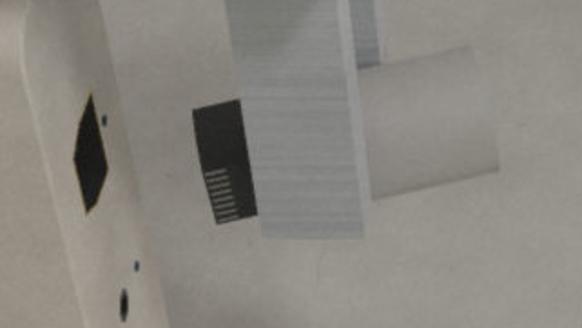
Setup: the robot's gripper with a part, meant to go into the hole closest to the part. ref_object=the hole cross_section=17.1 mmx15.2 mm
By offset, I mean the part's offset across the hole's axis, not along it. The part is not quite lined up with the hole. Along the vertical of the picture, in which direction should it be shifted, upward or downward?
Upward

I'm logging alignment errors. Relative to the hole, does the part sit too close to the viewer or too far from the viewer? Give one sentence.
It sits too far from the viewer.

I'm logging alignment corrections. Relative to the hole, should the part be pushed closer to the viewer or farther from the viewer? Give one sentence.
It should be pushed closer to the viewer.

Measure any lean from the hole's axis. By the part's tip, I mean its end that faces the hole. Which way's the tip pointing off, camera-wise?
Toward the camera.

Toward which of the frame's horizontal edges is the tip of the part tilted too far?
Toward the bottom edge

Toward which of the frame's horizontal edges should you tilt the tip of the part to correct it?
Toward the top edge

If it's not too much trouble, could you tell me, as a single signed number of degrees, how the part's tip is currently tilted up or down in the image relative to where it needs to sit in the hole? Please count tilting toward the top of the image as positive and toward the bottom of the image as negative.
-13°
